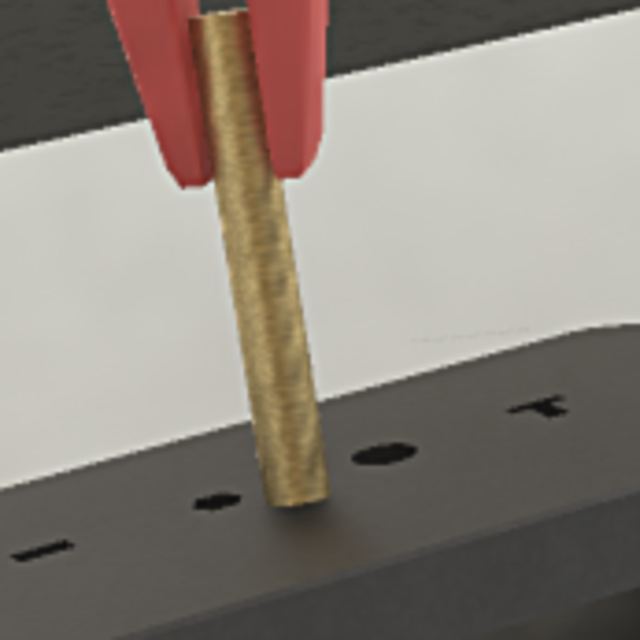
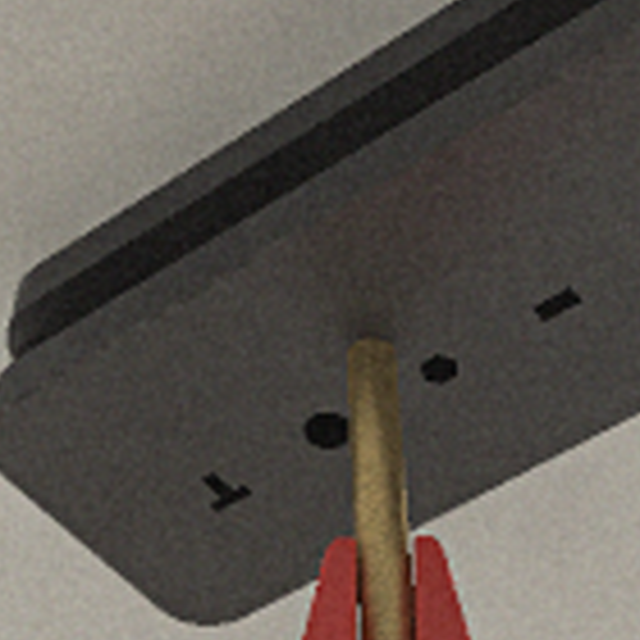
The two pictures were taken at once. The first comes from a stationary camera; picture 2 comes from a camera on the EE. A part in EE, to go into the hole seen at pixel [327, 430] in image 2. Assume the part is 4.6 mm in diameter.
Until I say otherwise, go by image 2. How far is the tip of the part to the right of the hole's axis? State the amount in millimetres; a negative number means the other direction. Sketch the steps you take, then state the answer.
Tip at [371, 355], hole at [327, 430]
Gap along the axis ≈ 0.5 mm
Pushed straight in, it lands at [371, 351]
Its miss has a component of 42.7 px to the right
Scale that way ≈ 10.65 px/mm
Offset = 42.7 / 10.65 = 4.0 mm
=> +4.0

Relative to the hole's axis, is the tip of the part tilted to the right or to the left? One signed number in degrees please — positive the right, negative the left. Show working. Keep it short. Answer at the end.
Tip at [371, 355]
30 mm back along its center line: [387, 631]
If it were straight, that would be at [373, 596]
The difference has a component of 14.9 px to the right
At about 12.54 px/mm, that's 14.9 / 12.54 = 1.2 mm
Its back end leans asin(1.2 / 30) = 2° that way, so its tip points to the left
=> -2

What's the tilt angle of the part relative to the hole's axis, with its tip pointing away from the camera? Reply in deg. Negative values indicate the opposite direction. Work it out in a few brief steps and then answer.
If it were straight, the part would be seen about 40° from end-on
It's seen about 48° from end-on
Its back end leans 48 - 40 = 8° further from the camera, so its tip points nearer to the camera
=> -8

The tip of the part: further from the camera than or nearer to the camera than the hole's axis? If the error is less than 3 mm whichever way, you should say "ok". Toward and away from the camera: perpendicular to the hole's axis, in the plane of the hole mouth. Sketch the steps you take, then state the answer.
Image 2: tip at [371, 355], hole at [327, 430]
Image 1: tip at [298, 498], hole at [384, 454]
Let g be the gap along the axis, d the offset away from image 2's camera, and s the offset to the right in image 2
s ≈ 4.0 mm
In image 2 it looks -7.1 mm out along the axis: 0.67 g + 0.74 d - 0.01 s = -7.1
In image 1 it looks -2.1 mm out along the axis: 0.95 g + 0.29 d + 0.07 s = -2.1
Solving: g = 0.6 mm, d = -10.0 mm
=> Nearer
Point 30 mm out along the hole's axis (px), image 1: [320, 33]
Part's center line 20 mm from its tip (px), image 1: [252, 206]
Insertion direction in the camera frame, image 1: [0.12, 0.92, 0.37]
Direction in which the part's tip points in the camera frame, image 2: [-0.05, -0.71, 0.71]
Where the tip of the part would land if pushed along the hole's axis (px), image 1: [299, 505]

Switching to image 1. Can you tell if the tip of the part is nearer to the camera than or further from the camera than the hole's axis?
Nearer

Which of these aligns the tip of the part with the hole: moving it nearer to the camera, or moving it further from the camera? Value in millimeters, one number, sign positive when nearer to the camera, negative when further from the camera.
-8.6

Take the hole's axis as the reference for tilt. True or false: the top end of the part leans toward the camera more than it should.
False

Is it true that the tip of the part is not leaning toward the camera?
No

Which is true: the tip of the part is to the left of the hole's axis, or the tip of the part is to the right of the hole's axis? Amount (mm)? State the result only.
6.3 mm left

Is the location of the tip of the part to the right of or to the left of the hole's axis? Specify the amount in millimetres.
6.3 mm left
